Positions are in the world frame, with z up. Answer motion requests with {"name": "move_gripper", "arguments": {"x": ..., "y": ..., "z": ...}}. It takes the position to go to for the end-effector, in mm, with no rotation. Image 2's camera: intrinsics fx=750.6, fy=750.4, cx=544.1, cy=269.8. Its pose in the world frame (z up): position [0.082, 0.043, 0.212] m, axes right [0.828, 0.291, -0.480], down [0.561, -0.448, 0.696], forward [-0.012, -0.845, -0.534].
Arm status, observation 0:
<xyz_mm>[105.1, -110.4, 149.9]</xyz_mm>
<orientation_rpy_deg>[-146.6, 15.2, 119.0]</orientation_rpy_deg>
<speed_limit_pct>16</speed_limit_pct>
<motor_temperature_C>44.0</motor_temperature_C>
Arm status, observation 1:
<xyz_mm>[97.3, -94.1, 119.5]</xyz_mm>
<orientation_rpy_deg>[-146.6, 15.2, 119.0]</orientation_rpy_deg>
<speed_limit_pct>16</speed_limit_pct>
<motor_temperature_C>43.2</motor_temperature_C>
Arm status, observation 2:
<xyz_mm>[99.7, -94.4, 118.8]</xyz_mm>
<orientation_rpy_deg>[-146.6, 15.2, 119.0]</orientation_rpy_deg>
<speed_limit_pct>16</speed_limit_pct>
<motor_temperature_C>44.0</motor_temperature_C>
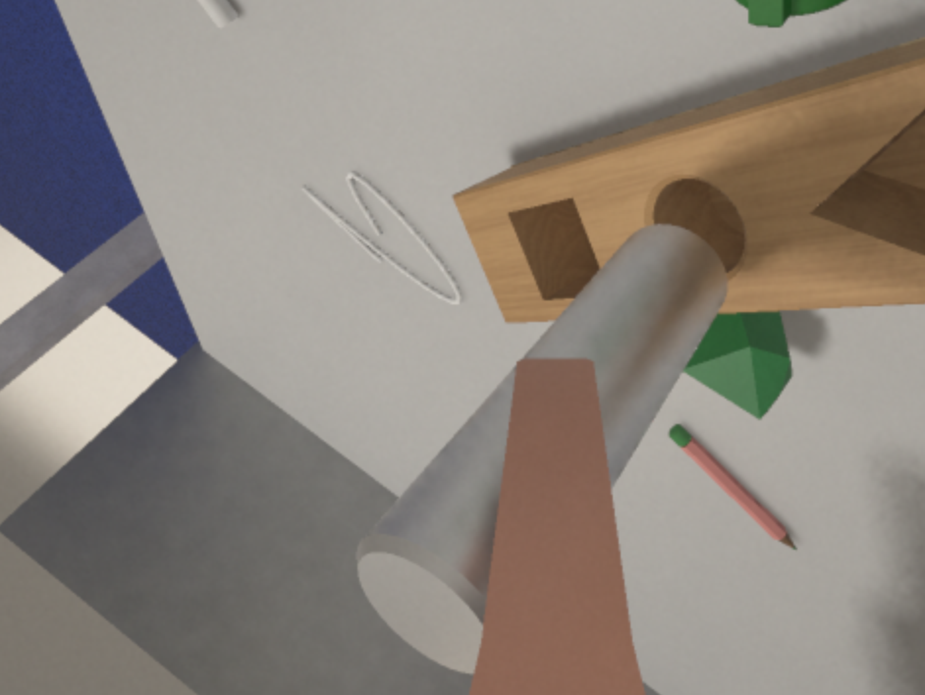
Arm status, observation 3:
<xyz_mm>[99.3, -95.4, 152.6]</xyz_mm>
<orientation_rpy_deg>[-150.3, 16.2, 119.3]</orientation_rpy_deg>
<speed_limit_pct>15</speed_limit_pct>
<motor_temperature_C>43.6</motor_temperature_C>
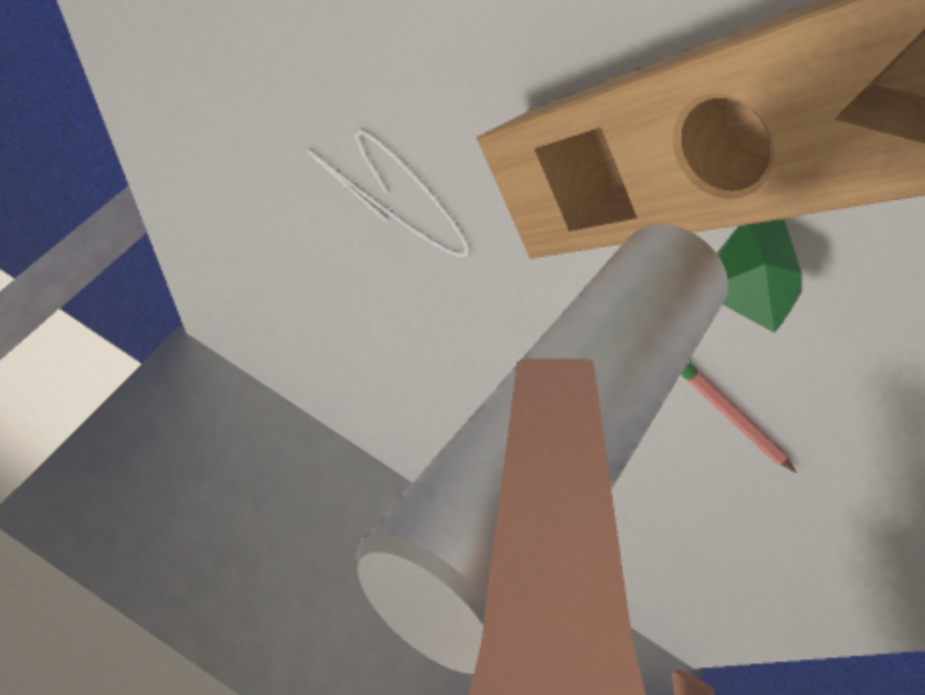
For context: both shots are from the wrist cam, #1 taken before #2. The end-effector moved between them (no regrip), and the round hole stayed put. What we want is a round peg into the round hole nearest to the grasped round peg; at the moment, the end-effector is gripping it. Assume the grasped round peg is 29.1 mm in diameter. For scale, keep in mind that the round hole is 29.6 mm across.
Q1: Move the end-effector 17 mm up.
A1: {"name": "move_gripper", "arguments": {"x": 99.3, "y": -95.4, "z": 169.6}}
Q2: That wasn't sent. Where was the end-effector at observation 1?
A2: [97.3, -94.1, 119.5]
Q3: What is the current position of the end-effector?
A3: [99.3, -95.4, 152.6]
